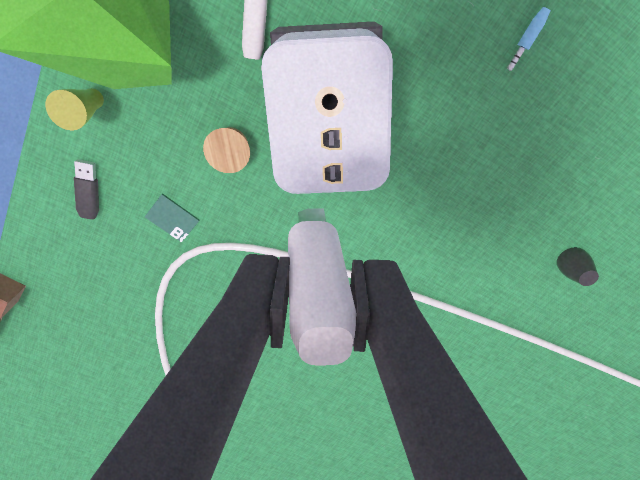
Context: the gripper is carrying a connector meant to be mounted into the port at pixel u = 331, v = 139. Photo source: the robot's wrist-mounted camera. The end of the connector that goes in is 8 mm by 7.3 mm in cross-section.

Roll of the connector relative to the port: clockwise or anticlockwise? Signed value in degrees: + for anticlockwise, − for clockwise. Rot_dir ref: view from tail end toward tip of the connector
-5.6
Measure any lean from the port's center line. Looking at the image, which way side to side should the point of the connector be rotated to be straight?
Right
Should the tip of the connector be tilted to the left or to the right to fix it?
The tip should be tilted to the right.
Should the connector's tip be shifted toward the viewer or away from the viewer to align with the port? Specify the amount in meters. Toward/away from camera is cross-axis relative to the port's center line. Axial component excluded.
0.000 m
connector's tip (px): (310, 220)
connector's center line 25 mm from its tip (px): (316, 267)
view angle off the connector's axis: 26.8°
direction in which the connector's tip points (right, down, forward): [-0.08, -0.49, 0.87]
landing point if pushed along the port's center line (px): (316, 138)
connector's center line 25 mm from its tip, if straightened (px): (306, 268)
